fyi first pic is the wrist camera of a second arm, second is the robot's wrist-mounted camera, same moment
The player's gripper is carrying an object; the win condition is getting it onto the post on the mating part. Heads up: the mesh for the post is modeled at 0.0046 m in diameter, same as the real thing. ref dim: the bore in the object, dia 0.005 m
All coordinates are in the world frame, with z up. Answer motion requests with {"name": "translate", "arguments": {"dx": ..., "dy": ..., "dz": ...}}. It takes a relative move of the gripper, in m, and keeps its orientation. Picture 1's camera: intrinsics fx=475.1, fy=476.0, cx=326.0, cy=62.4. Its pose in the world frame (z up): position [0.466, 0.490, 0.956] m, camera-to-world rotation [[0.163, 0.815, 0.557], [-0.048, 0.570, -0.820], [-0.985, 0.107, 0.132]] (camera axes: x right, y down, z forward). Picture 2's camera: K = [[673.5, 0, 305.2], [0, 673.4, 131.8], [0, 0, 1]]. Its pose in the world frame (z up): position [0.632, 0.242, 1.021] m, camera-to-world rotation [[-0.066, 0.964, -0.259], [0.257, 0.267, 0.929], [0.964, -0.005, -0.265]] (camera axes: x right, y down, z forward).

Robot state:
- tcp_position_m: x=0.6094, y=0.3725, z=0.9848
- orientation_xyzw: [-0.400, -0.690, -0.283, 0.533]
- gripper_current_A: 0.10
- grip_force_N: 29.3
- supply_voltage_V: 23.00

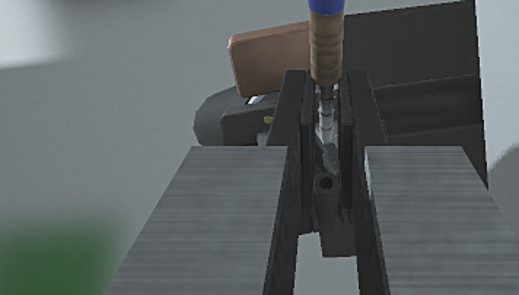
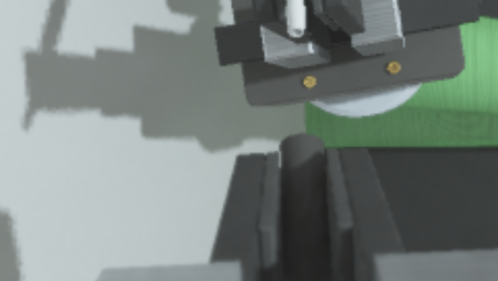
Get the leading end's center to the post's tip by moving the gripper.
{"name": "translate", "arguments": {"dx": -0.0284, "dy": 0.0065, "dz": -0.0050}}
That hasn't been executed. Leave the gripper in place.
{"name": "translate", "arguments": {"dx": 0.0000, "dy": 0.0000, "dz": 0.0000}}
